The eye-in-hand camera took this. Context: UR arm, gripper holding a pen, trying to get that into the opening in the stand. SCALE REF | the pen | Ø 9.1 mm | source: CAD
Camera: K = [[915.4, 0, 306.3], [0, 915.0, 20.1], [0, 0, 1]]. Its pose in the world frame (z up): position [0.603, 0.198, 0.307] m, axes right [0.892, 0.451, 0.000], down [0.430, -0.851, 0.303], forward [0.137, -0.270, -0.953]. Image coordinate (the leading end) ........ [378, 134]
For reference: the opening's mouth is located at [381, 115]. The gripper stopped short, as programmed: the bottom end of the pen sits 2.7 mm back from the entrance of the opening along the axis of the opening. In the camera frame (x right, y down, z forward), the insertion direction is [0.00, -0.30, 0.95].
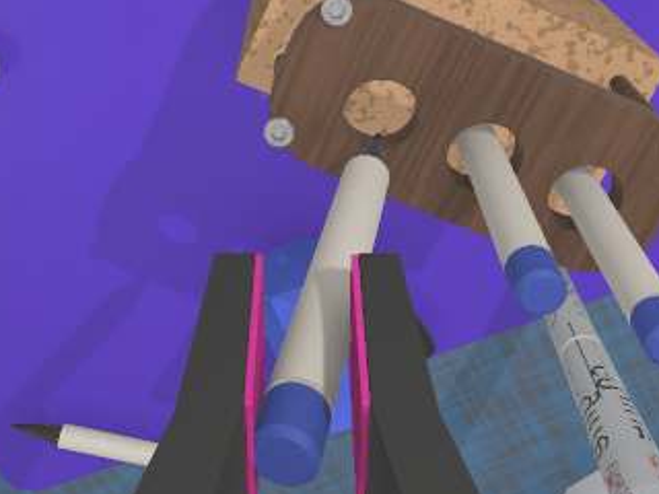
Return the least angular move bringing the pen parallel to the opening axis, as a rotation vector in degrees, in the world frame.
[-5, 10, 0]

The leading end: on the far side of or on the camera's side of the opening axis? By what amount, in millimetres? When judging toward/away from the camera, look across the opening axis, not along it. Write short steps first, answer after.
Leading end at [378, 134], opening at [381, 115]
Gap along the axis ≈ 2.7 mm
Pushed straight in, it lands at [377, 129]
Its miss has a component of 13.1 px away from the camera
Scale that way ≈ 4.18 px/mm
Offset = 13.1 / 4.18 = 3.1 mm
Answer: Far side, 3.1 mm

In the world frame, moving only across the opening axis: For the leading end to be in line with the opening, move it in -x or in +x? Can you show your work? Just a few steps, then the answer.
Move right ≈ 1.3 mm, along [0.79, 0.61, 0.00]
Move away from the camera ≈ -3.1 mm, along [0.61, -0.79, 0.00]
x: 1.3 × 0.79 + -3.1 × 0.61 = -0.9 mm
Answer: -x

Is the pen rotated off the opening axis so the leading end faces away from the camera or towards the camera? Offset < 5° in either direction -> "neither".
neither

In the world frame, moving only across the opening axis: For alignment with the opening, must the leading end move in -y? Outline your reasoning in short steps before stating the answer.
Move right ≈ 1.3 mm, along [0.79, 0.61, 0.00]
Move away from the camera ≈ -3.1 mm, along [0.61, -0.79, 0.00]
y: 1.3 × 0.61 + -3.1 × -0.79 = 3.2 mm
Answer: No

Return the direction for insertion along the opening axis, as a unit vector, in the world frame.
[0.00, 0.00, -1.00]

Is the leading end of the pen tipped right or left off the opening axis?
Right

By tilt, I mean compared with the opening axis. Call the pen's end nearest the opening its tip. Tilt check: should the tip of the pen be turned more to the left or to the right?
left
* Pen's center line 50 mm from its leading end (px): [342, 257]
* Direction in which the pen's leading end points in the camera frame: [0.19, -0.29, 0.94]
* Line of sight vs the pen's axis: 25°
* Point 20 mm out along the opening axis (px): [388, 156]
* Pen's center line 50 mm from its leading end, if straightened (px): [401, 262]
